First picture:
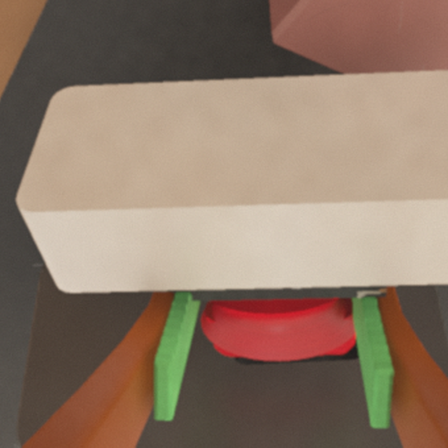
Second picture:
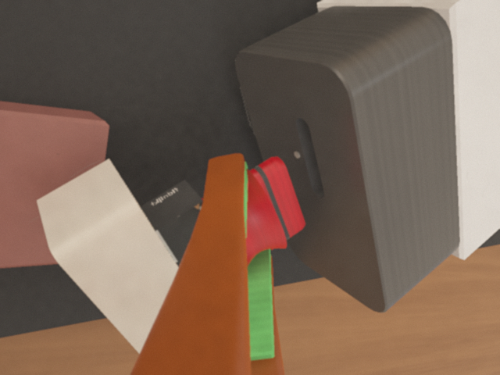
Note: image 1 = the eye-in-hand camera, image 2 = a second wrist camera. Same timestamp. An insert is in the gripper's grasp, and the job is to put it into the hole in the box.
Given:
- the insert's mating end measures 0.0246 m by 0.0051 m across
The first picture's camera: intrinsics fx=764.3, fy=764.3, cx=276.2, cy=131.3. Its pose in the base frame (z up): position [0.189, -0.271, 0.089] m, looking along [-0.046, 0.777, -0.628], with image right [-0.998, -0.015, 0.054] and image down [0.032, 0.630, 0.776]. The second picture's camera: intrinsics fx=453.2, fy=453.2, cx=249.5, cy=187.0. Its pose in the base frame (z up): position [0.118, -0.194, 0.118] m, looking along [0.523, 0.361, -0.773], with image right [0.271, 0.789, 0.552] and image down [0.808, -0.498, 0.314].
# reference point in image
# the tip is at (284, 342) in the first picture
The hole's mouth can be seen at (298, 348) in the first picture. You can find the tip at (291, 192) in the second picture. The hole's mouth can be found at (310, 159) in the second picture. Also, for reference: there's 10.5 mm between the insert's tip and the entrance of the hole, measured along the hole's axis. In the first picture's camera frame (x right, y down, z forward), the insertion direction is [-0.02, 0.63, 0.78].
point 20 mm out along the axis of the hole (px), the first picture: (303, 299)
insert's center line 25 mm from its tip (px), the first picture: (272, 256)
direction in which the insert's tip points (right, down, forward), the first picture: [0.08, 0.71, 0.70]
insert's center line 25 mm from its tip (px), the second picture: (208, 246)
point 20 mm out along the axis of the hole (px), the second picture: (251, 197)
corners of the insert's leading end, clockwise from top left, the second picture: (273, 154), (284, 162), (306, 227), (296, 219)
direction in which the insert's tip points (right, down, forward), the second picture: [0.82, -0.53, 0.22]
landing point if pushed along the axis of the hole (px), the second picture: (321, 172)
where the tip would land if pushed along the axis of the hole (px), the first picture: (283, 366)

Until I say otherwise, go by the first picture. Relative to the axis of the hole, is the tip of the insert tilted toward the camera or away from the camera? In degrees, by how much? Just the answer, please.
toward, 6°

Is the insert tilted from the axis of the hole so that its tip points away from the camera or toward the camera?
toward

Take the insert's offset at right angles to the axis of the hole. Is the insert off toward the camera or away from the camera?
toward the camera

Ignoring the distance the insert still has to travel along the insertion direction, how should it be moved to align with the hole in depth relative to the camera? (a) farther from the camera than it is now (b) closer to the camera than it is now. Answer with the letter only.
a

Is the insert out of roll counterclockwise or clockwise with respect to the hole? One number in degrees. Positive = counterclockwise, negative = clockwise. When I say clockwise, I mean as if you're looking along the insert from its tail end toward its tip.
-4

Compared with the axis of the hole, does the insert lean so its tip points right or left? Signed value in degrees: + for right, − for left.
6

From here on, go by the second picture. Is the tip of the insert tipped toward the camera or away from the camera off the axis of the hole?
toward

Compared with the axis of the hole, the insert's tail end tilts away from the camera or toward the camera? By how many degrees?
away, 9°
